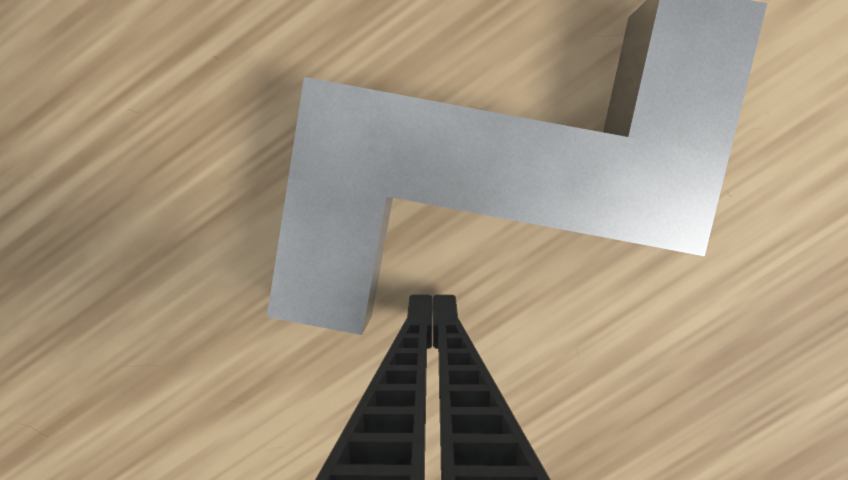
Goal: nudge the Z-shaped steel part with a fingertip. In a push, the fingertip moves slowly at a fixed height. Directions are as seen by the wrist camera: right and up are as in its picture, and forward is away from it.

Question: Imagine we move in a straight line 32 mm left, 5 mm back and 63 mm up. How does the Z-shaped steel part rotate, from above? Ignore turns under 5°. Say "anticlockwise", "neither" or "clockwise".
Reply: clockwise
